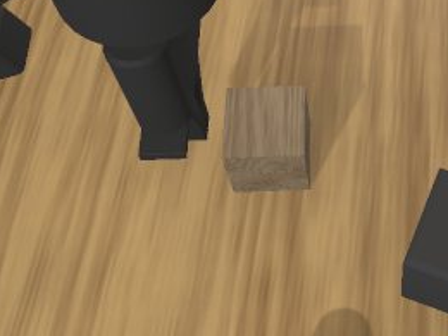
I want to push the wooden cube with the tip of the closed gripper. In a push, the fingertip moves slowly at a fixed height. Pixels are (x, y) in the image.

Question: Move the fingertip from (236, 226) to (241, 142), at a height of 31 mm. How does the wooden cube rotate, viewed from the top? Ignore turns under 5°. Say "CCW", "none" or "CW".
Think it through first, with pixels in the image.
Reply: In the image, it goes mostly up.
The center of mass is at (268, 139). Projected to the push's height, it's at (267, 132).
The push's line passes left of the center of mass.
Pushing up, left of the center of mass, turns it clockwise.
Answer: CW
